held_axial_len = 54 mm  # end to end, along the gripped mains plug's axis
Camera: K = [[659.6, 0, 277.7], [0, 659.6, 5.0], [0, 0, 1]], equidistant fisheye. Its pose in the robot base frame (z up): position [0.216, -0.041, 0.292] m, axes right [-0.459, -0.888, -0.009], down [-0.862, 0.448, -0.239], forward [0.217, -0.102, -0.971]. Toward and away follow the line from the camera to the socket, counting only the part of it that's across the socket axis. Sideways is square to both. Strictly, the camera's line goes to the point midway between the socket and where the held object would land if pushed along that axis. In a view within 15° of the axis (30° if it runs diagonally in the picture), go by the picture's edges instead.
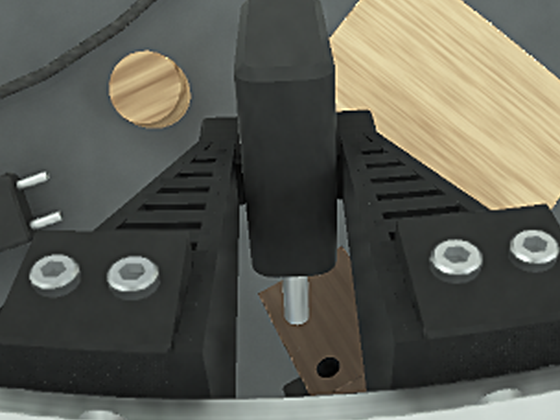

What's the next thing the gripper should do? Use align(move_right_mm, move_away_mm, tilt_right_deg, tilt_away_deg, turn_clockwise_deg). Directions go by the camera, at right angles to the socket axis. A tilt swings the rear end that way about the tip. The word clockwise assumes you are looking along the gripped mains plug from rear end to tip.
align(-3.4, 4.3, -20, 0, -19)
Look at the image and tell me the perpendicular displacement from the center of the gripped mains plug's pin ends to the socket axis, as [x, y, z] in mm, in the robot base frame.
[2.4, 3.9, -3.1]
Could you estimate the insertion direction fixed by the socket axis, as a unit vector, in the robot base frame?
[-0.79, 0.00, -0.62]
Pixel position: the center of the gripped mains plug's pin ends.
(295,282)
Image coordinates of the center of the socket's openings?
(311,337)
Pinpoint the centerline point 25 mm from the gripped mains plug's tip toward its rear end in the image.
(290,178)
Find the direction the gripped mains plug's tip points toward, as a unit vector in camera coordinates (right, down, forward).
[0.05, 0.94, 0.34]
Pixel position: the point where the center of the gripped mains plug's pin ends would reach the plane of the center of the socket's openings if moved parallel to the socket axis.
(333,342)
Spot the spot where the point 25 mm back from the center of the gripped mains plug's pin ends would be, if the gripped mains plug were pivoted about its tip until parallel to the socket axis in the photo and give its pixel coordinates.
(243,197)
